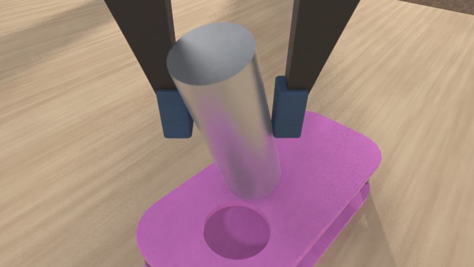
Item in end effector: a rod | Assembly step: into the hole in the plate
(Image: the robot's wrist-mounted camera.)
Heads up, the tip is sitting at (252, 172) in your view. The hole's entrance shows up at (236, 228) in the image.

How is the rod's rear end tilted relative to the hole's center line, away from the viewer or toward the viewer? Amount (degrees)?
17 deg toward
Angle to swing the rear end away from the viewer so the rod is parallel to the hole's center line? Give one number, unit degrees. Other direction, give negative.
17
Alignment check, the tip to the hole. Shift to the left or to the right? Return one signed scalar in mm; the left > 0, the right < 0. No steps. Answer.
4
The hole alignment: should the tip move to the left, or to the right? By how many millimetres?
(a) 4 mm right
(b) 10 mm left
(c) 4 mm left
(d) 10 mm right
c
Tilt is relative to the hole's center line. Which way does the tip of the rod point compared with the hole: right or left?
Right
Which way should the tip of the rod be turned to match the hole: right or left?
Left
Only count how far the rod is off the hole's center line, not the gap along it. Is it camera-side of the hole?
No.
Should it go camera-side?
Yes.
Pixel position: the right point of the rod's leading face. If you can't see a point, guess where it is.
(280, 171)
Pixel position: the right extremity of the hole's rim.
(270, 230)
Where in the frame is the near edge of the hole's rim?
(234, 259)
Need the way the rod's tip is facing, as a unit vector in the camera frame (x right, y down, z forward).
[0.20, 0.60, 0.78]
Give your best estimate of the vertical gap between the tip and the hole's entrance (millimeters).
3
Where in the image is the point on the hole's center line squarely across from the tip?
(237, 220)
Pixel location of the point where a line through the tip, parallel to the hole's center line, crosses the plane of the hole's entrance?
(251, 180)
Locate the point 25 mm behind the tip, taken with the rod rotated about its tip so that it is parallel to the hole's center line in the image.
(256, 112)
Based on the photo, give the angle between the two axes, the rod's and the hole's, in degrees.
20
